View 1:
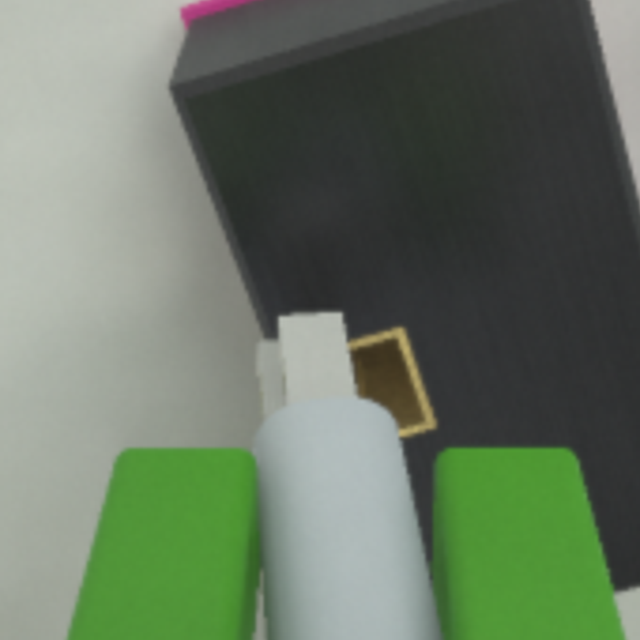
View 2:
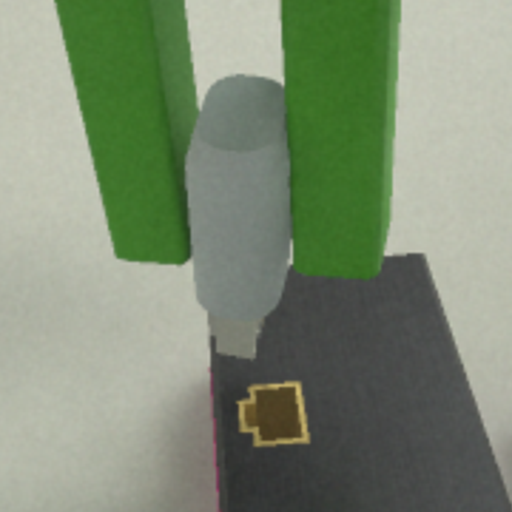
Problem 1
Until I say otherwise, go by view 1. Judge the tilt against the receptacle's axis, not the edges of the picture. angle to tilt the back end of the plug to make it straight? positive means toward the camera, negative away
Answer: +12°

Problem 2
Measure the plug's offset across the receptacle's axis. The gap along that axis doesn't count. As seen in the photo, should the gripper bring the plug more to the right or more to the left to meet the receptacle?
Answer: It should bring it more to the right.

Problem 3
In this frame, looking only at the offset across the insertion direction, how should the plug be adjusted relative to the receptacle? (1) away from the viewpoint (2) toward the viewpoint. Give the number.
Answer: 1

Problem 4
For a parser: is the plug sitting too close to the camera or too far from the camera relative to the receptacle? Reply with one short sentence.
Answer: It is too close to the camera.

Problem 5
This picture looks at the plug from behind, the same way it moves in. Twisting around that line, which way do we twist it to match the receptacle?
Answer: Counterclockwise.

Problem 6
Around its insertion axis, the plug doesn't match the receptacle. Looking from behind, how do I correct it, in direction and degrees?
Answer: Counter-clockwise by 17°

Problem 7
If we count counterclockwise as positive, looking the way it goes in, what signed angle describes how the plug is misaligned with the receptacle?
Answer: -17°

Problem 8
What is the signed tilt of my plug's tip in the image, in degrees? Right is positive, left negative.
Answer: -6°
